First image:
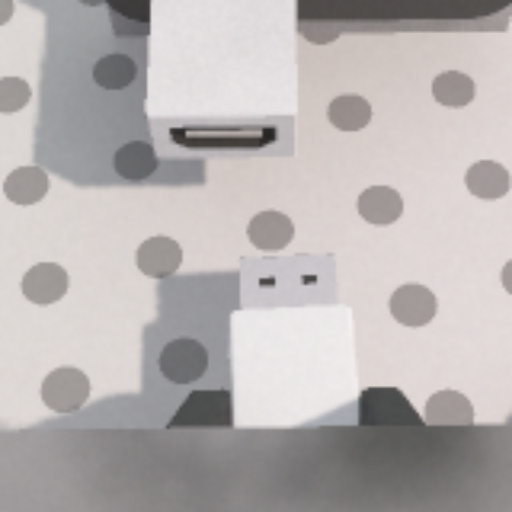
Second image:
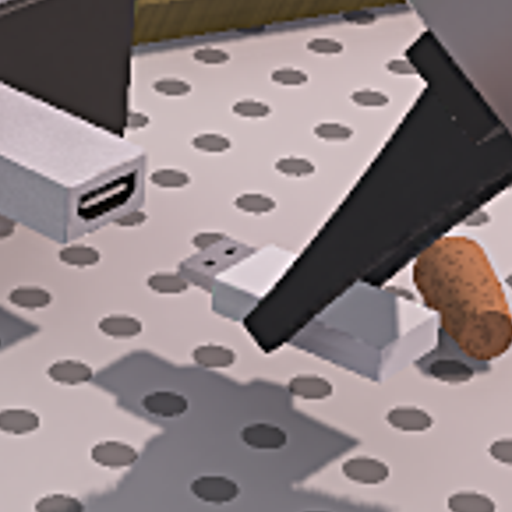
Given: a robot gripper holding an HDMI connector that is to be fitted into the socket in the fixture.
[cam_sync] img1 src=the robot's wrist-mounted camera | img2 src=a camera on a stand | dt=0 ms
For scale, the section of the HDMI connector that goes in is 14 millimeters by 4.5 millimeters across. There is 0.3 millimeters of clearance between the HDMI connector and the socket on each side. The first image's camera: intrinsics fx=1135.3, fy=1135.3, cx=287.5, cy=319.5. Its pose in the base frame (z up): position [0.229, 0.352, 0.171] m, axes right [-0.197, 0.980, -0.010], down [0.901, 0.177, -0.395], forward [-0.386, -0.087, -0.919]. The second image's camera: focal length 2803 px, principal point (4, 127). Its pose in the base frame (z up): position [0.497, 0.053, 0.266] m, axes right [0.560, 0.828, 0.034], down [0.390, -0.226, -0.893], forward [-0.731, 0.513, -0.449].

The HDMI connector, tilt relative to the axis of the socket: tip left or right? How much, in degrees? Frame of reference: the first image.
left, 2 degrees
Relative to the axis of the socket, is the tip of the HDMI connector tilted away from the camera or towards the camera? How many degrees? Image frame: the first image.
away, 1 degree
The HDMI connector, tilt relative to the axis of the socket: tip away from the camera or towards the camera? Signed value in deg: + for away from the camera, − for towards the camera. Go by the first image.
1
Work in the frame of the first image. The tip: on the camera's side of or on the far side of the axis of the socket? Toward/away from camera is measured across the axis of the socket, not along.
far side
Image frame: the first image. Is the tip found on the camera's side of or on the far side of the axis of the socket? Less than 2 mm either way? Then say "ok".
far side
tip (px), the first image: (286, 261)
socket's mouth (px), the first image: (224, 137)
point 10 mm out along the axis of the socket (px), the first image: (223, 198)
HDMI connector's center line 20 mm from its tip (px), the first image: (294, 387)
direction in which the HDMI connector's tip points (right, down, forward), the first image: [-0.05, -0.91, 0.42]
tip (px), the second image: (200, 260)
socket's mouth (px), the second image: (107, 197)
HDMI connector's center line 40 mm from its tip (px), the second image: (384, 337)
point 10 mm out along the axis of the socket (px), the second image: (149, 217)
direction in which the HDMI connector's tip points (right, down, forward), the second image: [-0.75, -0.30, 0.59]
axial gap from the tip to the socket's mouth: 15.3 mm
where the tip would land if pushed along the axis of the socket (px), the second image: (137, 230)
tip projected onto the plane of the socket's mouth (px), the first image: (286, 172)
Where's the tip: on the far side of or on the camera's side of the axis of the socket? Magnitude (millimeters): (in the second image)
far side, 13.0 mm
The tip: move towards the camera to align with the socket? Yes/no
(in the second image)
yes
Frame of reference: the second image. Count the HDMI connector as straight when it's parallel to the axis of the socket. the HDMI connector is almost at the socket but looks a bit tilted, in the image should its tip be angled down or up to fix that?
its tip should be angled up.
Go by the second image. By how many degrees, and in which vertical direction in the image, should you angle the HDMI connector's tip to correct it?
3° up
